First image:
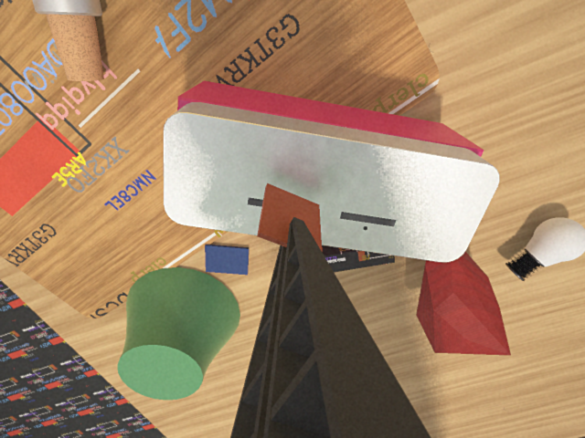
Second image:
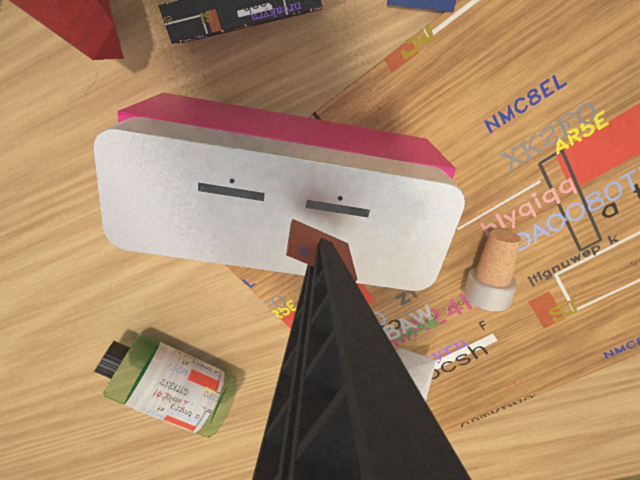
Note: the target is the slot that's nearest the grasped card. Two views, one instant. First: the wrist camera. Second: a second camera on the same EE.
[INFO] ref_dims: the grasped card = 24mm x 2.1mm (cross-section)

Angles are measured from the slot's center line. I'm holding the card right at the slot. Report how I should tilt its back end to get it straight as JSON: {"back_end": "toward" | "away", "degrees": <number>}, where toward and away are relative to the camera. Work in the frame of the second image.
{"back_end": "away", "degrees": 8}
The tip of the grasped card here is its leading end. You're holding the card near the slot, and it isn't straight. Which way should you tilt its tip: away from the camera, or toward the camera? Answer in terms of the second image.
toward
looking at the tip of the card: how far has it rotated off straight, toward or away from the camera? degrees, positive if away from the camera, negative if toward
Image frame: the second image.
+8°
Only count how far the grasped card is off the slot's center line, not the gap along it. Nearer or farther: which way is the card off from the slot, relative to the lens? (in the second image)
Farther
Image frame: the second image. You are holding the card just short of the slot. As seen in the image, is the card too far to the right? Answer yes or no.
No
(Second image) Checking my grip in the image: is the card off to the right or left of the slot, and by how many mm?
Left, 8 mm
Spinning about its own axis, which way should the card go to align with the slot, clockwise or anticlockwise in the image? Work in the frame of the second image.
It should go anticlockwise.
